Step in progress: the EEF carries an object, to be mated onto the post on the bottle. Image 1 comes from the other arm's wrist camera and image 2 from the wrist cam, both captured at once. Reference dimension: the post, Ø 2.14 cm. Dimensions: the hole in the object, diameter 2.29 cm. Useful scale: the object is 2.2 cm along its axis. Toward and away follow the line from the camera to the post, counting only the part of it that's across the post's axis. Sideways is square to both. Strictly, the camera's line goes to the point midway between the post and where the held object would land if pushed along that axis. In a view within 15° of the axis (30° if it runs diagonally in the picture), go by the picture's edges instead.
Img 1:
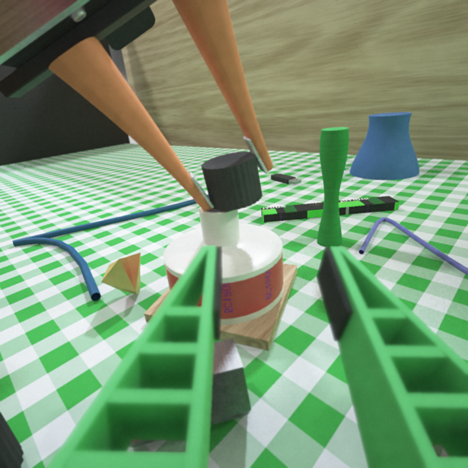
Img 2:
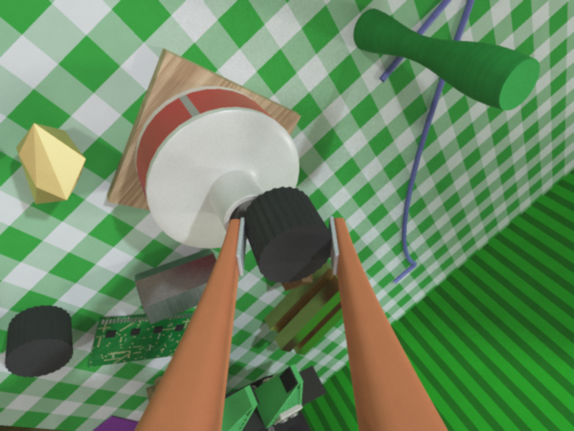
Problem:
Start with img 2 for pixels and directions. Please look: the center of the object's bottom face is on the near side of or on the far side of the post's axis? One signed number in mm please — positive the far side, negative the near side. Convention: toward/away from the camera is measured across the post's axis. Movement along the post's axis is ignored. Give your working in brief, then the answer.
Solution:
Img 2: leading end at (277, 216), post at (250, 218)
Img 1: leading end at (236, 199), post at (218, 206)
Let g be the gap along the axis, d the offset away from img 2's camera, and s the offset to the right in img 2
s ≈ 9.2 mm
In img 2 it looks 5.2 mm out along the axis: 0.68 g + 0.73 d - 0.03 s = 5.2
In img 1 it looks 2.7 mm out along the axis: 0.95 g - 0.27 d + 0.16 s = 2.7
Solving: g = 2.7 mm, d = 5.0 mm
Final answer: 5.0
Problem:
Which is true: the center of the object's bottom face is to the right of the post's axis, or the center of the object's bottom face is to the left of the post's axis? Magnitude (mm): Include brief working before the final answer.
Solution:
Leading end at (277, 216), post at (250, 218)
Gap along the axis ≈ 2.7 mm
Pushed straight on, it lands at (274, 212)
Its miss has a component of 23.4 px right
Scale that way ≈ 2.54 px/mm
Offset = 23.4 / 2.54 = 9.2 mm
Final answer: 9.2 mm right
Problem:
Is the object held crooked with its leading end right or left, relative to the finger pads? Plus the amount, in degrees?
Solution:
19° left
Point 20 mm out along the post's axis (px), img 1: (213, 170)
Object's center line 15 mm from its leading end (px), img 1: (230, 173)
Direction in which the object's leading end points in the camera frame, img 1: [0.21, 0.87, 0.45]
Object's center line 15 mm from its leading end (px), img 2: (290, 241)
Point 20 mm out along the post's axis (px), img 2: (271, 250)
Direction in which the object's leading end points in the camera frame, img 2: [-0.33, -0.63, 0.71]
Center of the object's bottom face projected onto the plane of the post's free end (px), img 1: (236, 204)
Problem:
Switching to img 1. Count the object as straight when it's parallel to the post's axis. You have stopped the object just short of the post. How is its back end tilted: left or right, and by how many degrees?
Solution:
Left, 7°
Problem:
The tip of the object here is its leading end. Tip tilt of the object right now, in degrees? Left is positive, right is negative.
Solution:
-7°
